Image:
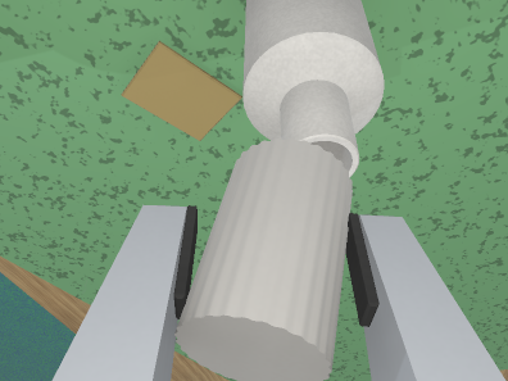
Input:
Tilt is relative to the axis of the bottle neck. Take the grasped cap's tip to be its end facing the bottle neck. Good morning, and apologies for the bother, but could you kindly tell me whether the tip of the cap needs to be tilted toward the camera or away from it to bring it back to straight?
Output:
Toward

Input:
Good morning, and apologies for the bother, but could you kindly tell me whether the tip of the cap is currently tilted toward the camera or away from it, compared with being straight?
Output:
Away

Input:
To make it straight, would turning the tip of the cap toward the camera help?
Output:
Yes

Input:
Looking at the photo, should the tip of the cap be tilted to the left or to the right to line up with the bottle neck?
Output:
To the left.

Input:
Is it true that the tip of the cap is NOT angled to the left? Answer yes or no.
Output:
yes

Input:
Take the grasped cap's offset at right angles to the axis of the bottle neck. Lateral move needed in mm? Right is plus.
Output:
5.5 mm

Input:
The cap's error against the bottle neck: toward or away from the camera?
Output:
Toward
